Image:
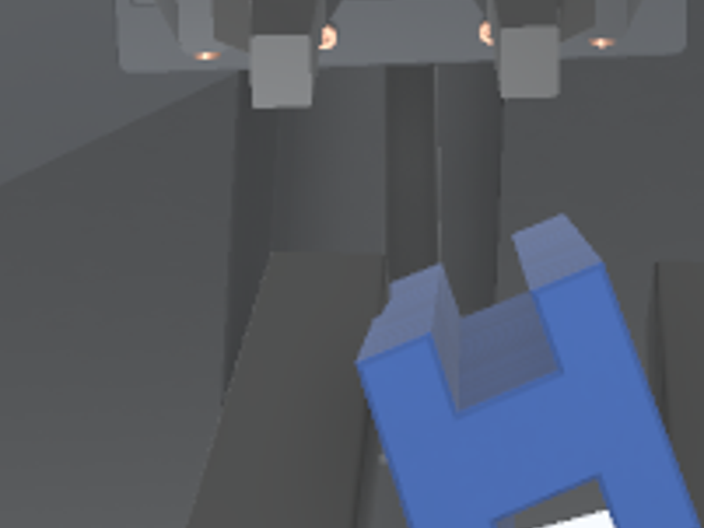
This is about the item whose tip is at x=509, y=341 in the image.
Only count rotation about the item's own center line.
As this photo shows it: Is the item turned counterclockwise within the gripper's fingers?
yes
